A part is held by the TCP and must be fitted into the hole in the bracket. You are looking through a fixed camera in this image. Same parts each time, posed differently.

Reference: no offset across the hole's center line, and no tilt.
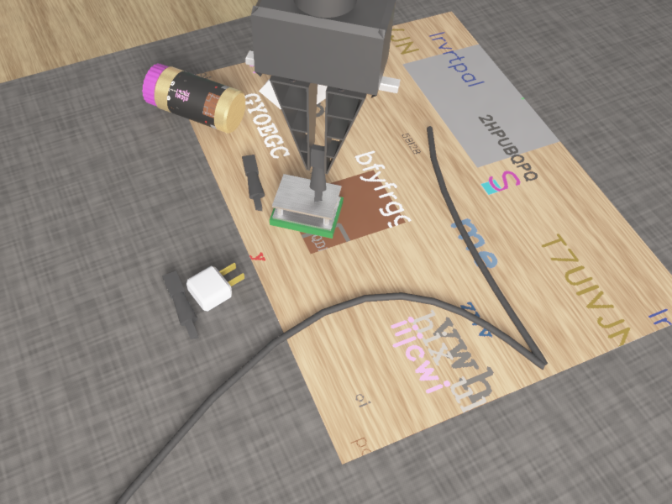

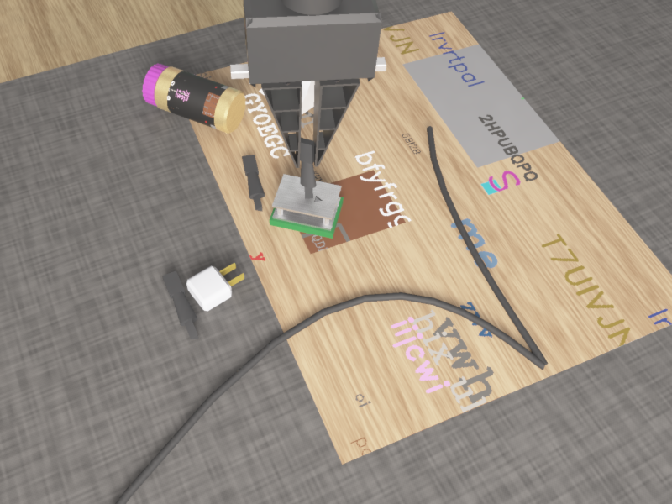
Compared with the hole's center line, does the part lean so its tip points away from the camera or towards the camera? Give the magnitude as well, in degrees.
4° towards

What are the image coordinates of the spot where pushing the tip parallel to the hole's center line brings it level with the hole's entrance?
(308, 197)

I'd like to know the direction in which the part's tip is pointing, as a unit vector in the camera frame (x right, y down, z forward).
[0.01, 0.63, 0.78]

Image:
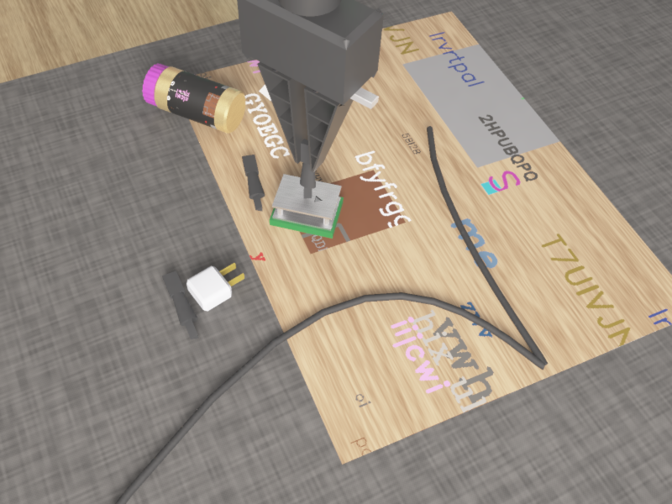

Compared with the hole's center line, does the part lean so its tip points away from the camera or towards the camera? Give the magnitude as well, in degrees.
2° towards

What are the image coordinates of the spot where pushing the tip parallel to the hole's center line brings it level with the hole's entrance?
(307, 198)

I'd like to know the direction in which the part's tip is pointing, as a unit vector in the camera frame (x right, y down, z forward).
[-0.06, 0.60, 0.80]

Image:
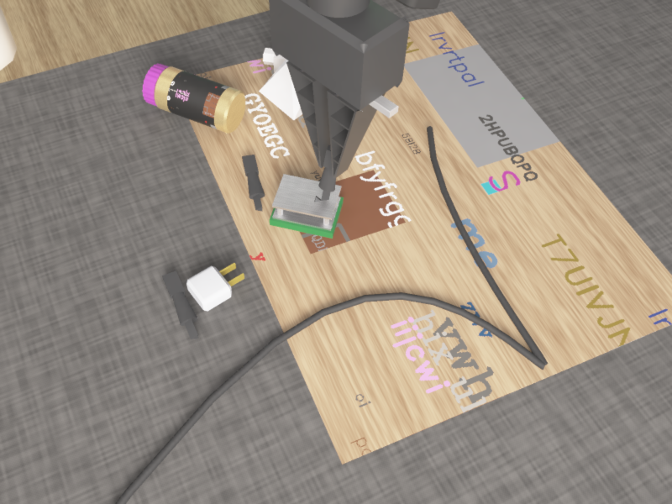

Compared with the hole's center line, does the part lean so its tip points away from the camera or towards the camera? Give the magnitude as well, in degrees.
2° away

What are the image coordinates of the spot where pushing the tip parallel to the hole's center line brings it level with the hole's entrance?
(324, 199)

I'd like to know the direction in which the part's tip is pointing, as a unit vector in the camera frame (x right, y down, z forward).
[-0.14, 0.54, 0.83]

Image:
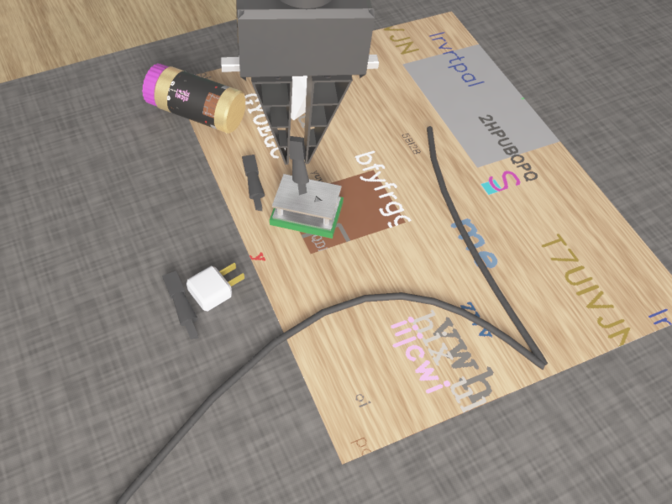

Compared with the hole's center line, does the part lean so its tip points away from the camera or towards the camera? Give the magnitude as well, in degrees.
1° towards

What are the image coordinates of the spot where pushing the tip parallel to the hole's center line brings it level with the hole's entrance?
(302, 195)

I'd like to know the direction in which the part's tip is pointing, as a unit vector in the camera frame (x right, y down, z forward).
[0.05, 0.59, 0.81]

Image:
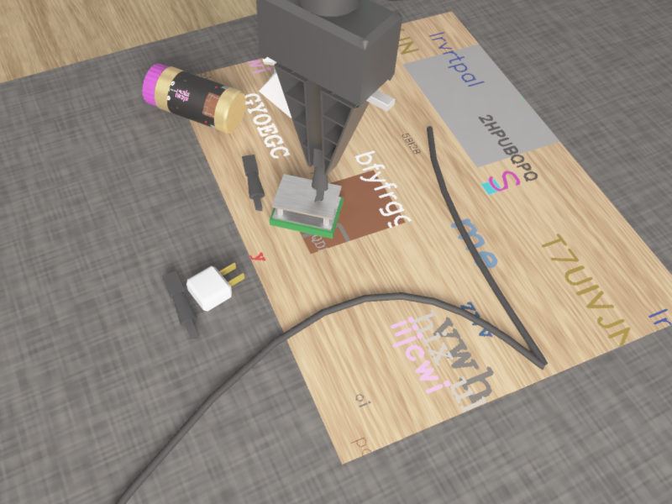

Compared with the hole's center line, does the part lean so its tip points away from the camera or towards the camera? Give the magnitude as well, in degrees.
1° away

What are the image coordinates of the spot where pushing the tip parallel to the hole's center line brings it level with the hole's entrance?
(319, 200)

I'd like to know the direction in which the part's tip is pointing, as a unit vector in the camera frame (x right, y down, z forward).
[-0.06, 0.56, 0.82]
